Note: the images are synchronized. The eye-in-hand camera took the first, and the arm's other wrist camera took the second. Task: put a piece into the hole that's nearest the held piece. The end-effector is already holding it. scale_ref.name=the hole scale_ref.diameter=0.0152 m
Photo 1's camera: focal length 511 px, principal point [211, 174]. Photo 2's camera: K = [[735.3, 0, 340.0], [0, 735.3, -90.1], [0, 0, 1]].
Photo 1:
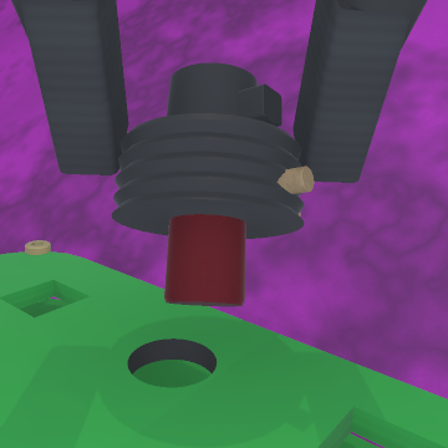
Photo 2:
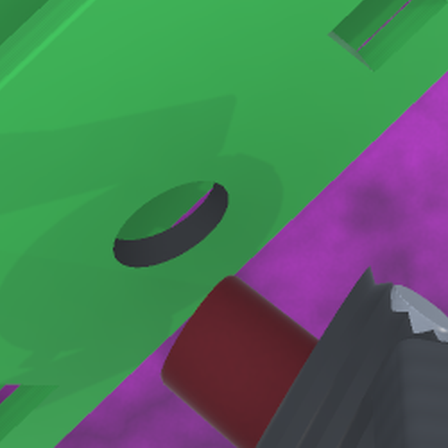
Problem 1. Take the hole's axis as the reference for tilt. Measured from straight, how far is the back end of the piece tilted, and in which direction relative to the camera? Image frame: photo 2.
12°, away from the camera

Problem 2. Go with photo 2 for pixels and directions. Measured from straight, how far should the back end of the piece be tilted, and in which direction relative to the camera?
12°, toward the camera
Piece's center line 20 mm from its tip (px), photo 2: [336, 439]

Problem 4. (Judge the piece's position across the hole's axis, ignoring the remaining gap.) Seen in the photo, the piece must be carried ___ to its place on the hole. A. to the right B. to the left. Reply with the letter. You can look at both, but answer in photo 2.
A

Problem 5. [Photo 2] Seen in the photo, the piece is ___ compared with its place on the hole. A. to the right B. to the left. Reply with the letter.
B
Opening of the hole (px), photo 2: [173, 224]

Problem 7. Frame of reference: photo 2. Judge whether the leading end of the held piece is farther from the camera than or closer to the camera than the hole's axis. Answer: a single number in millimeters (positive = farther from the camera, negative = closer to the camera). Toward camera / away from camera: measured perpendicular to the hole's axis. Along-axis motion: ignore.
5

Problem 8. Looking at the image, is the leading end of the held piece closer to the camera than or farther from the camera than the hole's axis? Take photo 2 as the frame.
Farther
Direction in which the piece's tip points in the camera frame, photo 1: [-0.04, 0.95, -0.29]
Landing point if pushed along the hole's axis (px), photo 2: [166, 250]
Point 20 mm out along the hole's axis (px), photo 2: [241, 375]
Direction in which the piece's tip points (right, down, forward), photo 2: [-0.83, -0.46, 0.31]
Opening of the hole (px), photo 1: [172, 361]
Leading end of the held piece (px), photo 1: [204, 304]
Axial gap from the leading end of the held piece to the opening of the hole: 11 mm

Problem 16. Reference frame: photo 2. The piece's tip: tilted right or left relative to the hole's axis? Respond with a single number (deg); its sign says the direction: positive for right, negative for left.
-25

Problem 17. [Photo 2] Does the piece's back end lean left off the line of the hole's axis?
No
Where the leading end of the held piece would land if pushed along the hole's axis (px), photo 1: [202, 362]
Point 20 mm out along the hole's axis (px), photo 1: [174, 249]
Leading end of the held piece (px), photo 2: [198, 325]
